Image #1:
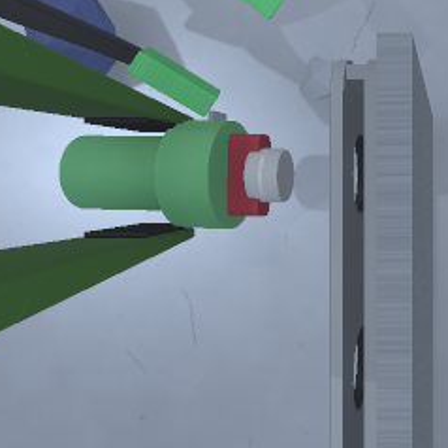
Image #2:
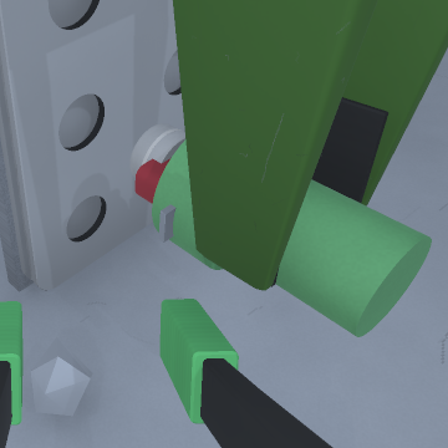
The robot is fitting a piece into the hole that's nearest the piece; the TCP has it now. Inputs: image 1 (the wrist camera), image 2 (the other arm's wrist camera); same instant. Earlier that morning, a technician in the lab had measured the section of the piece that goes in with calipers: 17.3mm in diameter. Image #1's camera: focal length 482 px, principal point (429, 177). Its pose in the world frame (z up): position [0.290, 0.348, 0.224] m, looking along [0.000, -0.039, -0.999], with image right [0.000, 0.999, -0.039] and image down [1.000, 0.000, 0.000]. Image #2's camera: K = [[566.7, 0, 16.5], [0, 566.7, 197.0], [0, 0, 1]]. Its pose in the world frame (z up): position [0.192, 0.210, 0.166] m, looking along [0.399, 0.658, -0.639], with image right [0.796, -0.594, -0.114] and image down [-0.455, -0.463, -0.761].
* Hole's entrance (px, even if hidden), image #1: (375, 174)
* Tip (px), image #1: (285, 175)
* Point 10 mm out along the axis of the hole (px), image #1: (344, 174)
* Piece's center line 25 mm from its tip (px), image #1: (209, 174)
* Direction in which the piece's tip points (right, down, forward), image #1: [1.00, 0.02, -0.04]
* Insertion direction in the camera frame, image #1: [1.00, 0.00, -0.04]
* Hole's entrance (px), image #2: (82, 123)
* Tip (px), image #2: (151, 151)
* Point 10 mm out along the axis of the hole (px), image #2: (104, 135)
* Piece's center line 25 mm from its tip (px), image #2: (226, 193)
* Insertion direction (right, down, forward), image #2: [-0.59, -0.46, 0.66]
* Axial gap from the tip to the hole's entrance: 28 mm
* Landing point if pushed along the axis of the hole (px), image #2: (82, 113)
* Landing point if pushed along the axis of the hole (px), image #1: (373, 175)

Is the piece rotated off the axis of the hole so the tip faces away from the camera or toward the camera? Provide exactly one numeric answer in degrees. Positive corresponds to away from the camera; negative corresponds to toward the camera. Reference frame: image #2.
0.7

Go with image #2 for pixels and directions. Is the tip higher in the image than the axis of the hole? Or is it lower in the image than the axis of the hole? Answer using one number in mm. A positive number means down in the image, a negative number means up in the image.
-3

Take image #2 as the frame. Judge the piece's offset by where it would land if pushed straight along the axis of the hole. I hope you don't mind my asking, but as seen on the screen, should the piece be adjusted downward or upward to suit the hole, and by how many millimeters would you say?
Downward, 3 mm

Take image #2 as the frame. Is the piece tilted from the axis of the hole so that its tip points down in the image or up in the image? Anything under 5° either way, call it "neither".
neither

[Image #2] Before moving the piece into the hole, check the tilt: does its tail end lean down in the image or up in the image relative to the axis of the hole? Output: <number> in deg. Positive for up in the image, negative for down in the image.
-0.7

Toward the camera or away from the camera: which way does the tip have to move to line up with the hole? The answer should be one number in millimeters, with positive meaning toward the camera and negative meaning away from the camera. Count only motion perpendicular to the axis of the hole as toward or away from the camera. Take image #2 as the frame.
-2

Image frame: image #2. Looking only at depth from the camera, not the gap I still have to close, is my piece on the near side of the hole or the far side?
It's on the near side.
